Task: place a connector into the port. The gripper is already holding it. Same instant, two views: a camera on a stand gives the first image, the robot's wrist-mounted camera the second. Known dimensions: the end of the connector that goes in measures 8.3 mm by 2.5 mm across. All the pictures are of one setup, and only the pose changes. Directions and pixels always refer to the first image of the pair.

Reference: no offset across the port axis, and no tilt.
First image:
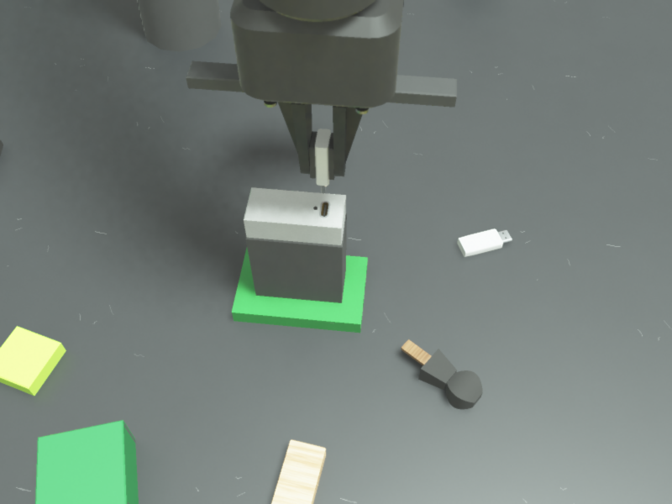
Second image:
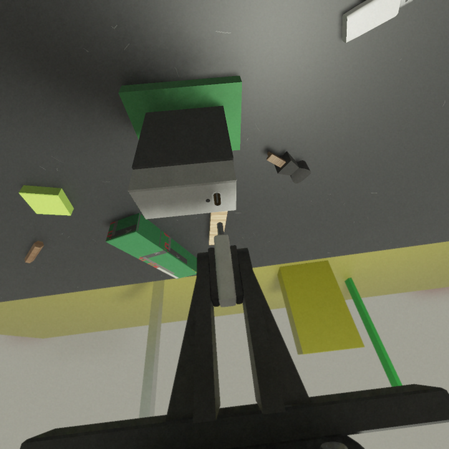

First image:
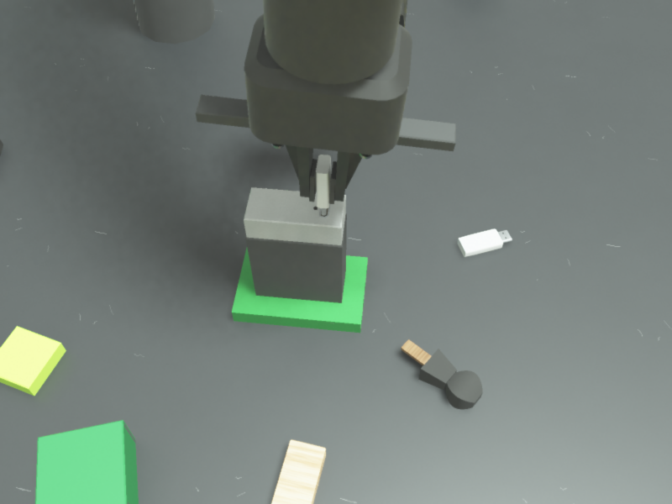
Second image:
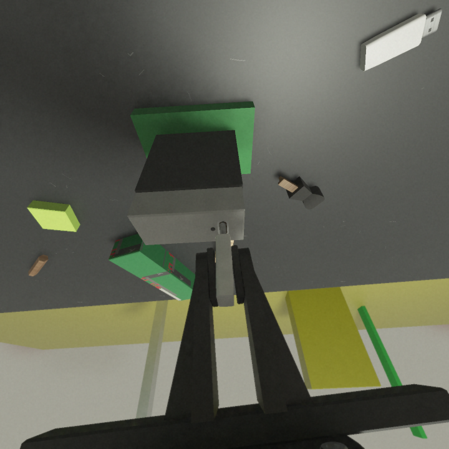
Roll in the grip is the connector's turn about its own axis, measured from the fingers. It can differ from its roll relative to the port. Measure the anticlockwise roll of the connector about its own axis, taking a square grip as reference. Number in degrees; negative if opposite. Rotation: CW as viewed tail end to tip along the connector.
-0.2

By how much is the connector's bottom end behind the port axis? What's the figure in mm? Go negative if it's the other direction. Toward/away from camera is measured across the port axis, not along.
0.0

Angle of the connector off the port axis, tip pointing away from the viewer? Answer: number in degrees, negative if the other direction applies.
0.0

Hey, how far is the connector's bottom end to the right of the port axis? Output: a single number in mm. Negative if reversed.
-0.1
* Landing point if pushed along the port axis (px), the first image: [324, 209]
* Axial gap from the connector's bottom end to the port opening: 0.2 mm

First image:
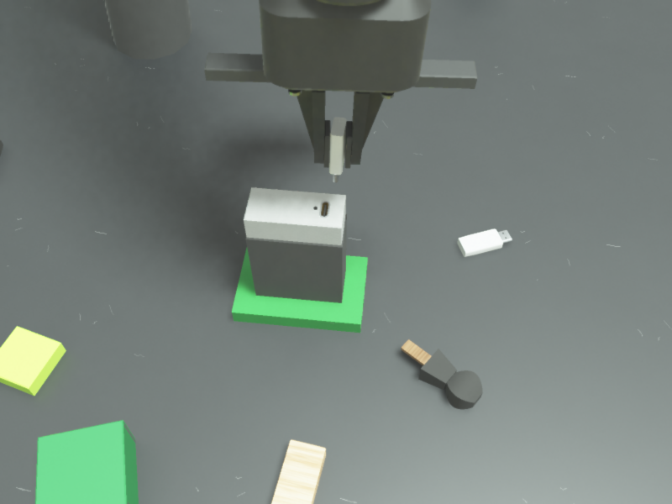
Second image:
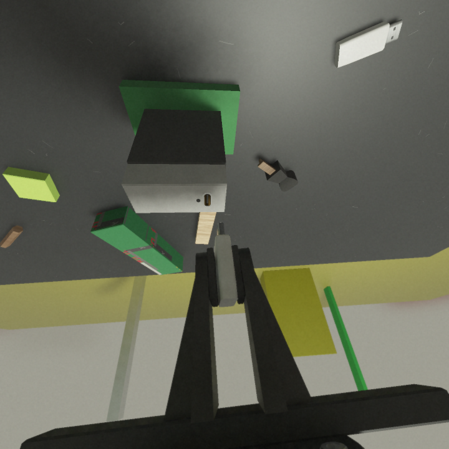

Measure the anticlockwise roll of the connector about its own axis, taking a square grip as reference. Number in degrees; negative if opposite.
-7.4

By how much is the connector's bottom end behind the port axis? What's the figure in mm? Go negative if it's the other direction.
+3.5

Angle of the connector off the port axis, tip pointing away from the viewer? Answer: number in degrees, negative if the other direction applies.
-0.1

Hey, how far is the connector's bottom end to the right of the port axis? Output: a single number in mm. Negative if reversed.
+5.6
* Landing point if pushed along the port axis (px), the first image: [336, 203]
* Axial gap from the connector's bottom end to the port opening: 18.9 mm
